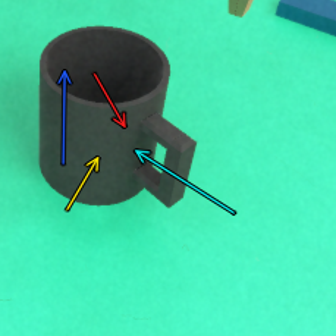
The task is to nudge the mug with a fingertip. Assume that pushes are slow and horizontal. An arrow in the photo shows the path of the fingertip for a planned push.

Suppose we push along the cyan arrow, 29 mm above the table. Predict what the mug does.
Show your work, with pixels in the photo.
The push goes from (234, 212) to (136, 151).
In the photo, it goes mostly left.
The center of mass is at (106, 127). Projected to the push's height, it's at (105, 133).
The push's line passes through the center of mass.
Pushing left, through the center of mass, slides it with almost no turn.
Answer: It slides along with almost no turn.
